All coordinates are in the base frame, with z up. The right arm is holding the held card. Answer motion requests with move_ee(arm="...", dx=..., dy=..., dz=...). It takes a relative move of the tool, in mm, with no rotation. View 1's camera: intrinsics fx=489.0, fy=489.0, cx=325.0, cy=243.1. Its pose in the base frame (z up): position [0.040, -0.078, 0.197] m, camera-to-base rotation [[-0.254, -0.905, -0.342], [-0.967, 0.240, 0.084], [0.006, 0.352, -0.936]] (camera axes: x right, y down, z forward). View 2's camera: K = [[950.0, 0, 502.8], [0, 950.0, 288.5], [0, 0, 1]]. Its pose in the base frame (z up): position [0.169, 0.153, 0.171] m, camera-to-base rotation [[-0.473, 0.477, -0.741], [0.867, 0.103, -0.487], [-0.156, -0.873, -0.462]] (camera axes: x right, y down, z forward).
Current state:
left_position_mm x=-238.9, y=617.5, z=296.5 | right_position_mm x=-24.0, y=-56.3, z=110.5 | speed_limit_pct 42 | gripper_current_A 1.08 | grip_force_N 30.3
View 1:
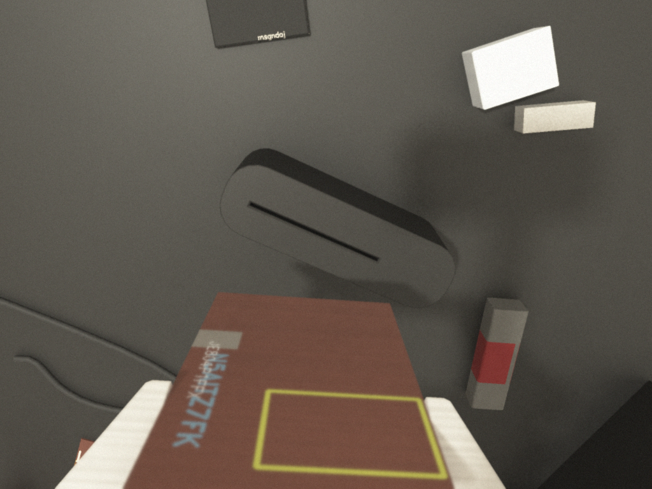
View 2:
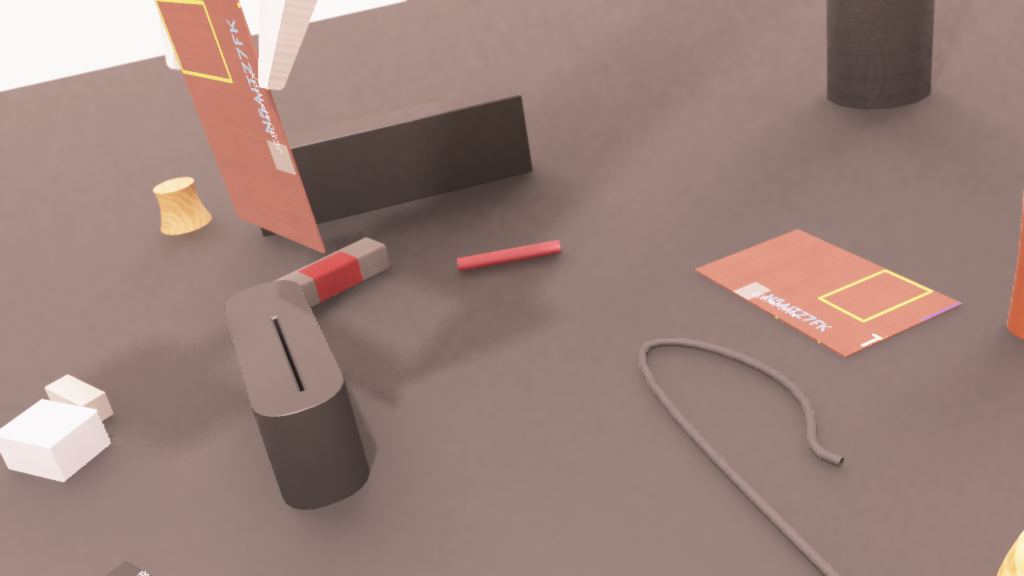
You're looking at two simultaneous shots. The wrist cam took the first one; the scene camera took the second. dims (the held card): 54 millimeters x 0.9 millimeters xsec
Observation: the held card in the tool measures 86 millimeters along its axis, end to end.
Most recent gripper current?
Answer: 1.08 A
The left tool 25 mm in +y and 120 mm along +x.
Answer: move_ee(arm="left", dx=120.0, dy=25.0, dz=0.0)
